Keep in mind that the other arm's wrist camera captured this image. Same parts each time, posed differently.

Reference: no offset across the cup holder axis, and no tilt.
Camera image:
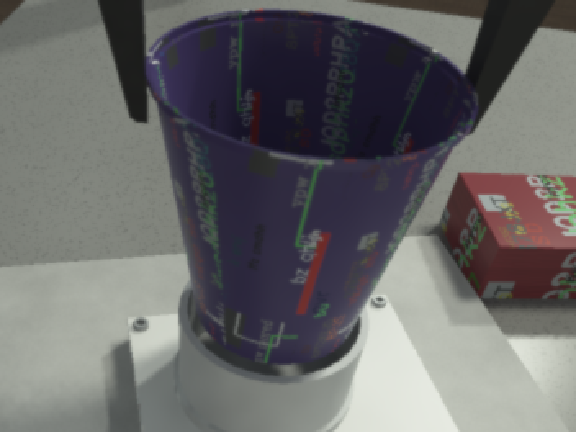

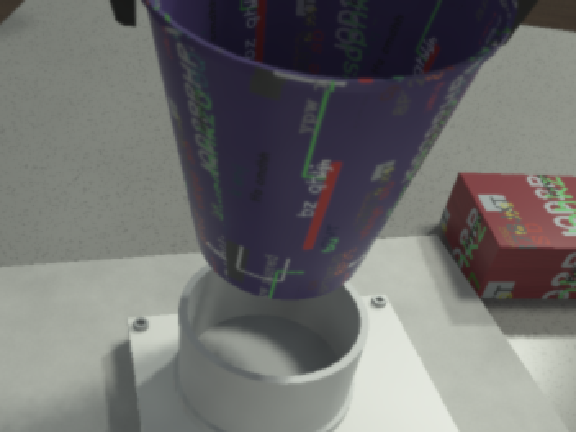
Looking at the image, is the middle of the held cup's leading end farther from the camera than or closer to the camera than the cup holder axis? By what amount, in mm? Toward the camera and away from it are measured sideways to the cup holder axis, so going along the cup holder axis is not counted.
7.5 mm farther
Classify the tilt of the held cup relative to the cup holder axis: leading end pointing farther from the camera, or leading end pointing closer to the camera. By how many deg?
9 degrees farther
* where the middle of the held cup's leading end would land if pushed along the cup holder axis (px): (272, 295)
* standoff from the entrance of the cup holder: 26.2 mm

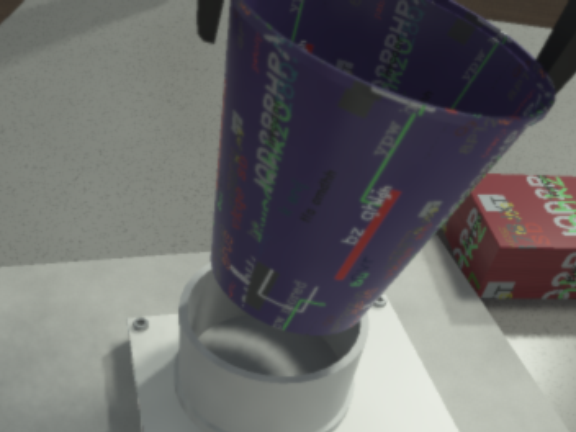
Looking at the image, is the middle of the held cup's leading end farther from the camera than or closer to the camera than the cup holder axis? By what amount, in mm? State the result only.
1.8 mm farther
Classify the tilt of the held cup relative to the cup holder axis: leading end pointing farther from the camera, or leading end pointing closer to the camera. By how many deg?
2 degrees closer
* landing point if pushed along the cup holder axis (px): (285, 308)
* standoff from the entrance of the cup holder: 15.3 mm

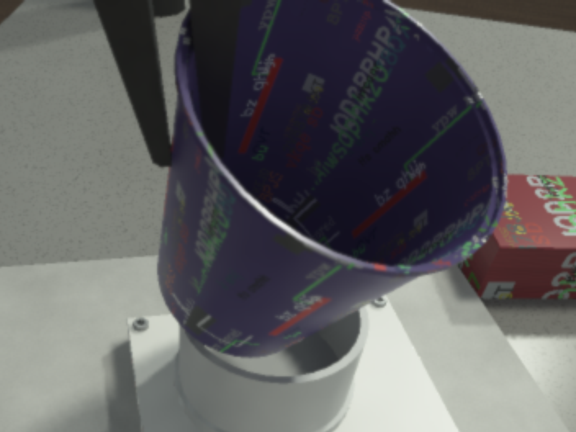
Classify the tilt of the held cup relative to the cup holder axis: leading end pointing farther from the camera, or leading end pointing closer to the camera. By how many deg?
16 degrees farther
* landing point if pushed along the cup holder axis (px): (236, 307)
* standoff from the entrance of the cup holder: 11.6 mm

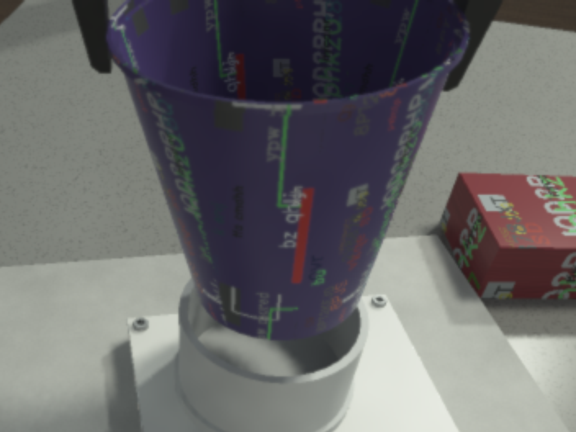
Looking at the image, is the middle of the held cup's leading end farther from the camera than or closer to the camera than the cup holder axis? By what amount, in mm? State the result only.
1.0 mm closer
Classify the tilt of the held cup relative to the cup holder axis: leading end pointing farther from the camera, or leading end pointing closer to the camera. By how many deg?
1 degree farther
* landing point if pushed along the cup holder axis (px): (274, 312)
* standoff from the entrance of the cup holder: 14.3 mm

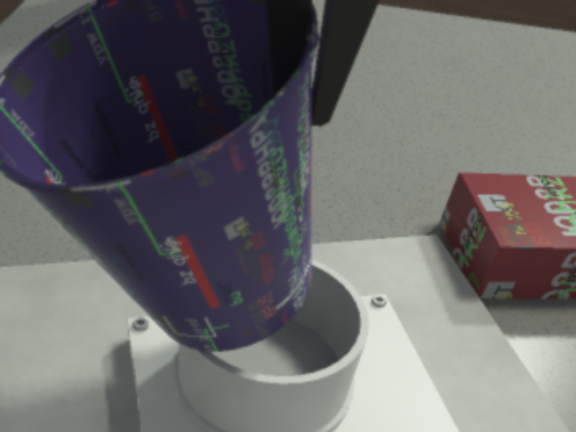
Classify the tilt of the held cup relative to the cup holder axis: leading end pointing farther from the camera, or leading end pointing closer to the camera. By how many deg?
9 degrees farther
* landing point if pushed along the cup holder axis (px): (228, 305)
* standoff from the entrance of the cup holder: 9.6 mm

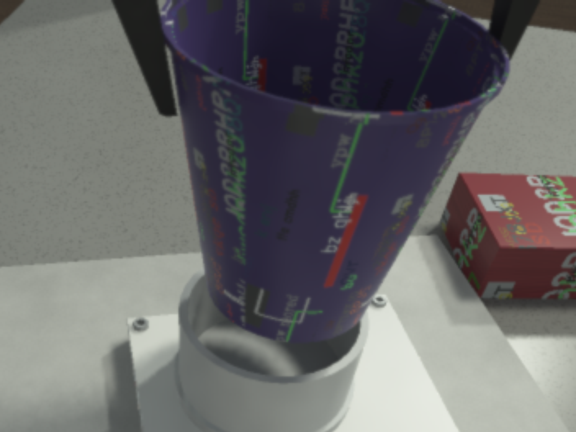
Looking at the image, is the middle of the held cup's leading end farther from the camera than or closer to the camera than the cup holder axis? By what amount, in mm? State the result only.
0.9 mm farther
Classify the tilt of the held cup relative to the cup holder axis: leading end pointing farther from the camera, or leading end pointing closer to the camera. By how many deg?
0 degrees
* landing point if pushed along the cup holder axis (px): (283, 309)
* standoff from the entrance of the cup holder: 12.0 mm

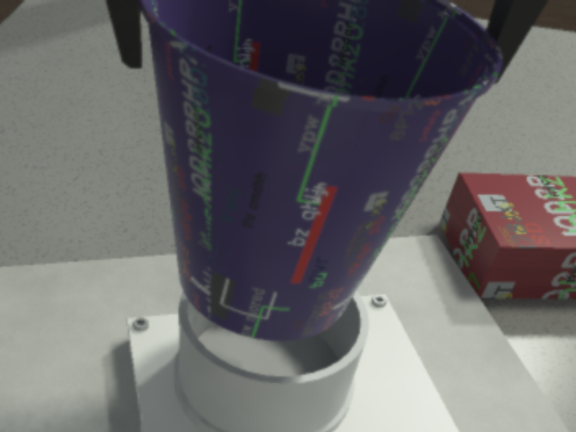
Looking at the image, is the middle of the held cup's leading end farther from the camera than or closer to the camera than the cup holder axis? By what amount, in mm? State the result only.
4.9 mm closer
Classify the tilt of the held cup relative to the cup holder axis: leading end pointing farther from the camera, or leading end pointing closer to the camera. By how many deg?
1 degree closer
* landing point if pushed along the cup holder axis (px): (259, 318)
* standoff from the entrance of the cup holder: 17.2 mm
